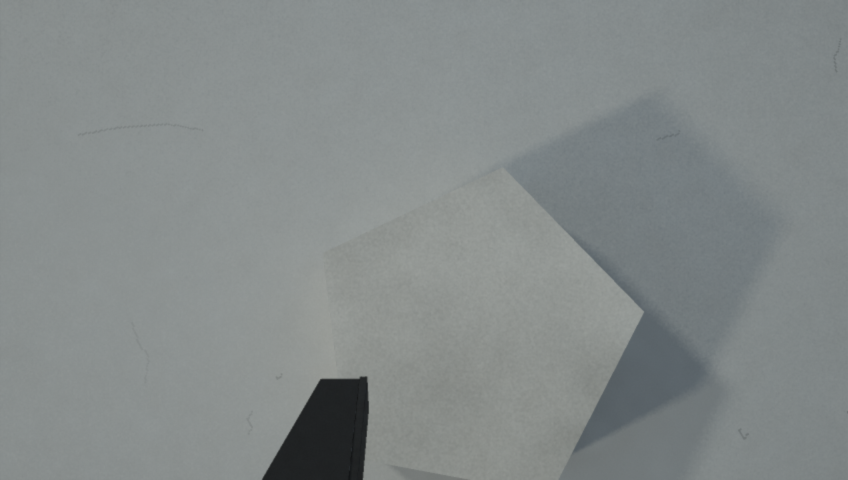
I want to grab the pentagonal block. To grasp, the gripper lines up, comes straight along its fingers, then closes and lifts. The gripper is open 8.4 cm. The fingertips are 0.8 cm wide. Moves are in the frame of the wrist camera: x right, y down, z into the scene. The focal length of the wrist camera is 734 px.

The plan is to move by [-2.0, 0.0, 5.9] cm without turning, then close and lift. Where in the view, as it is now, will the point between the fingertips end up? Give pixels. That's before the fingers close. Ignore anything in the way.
[474, 344]

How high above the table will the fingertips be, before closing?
1.3 cm

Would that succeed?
Yes.
